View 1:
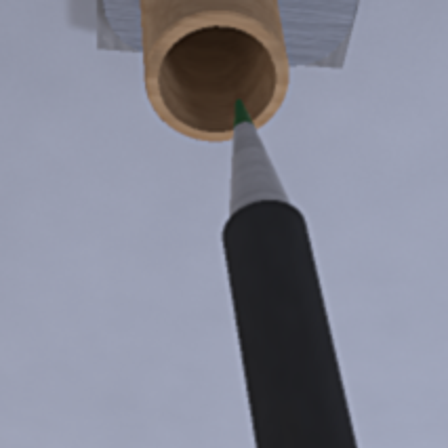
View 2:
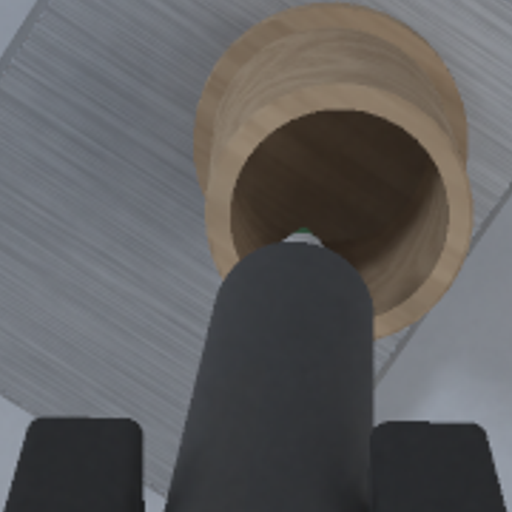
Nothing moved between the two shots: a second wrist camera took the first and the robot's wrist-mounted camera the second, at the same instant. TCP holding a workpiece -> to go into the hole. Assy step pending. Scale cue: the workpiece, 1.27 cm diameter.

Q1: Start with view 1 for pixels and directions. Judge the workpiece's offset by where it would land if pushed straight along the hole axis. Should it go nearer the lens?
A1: No

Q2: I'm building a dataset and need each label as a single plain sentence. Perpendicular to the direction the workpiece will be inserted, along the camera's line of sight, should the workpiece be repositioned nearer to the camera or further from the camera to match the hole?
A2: It should be repositioned further from the camera.

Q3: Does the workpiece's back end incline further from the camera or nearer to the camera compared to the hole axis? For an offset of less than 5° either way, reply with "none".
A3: none

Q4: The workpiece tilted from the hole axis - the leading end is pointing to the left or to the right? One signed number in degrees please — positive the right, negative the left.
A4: -2

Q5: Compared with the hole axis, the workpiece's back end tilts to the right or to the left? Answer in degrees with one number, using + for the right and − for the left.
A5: 2
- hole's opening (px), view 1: (217, 82)
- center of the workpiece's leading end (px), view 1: (238, 102)
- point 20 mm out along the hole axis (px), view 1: (227, 164)
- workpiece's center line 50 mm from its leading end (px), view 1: (285, 339)
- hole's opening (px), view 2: (339, 217)
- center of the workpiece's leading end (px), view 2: (304, 234)
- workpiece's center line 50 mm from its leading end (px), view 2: (284, 392)
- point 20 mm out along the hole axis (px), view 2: (345, 269)
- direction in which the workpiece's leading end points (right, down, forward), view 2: [0.06, -0.27, 0.96]
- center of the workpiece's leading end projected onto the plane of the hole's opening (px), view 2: (303, 216)
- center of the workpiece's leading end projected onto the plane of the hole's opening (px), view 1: (235, 73)
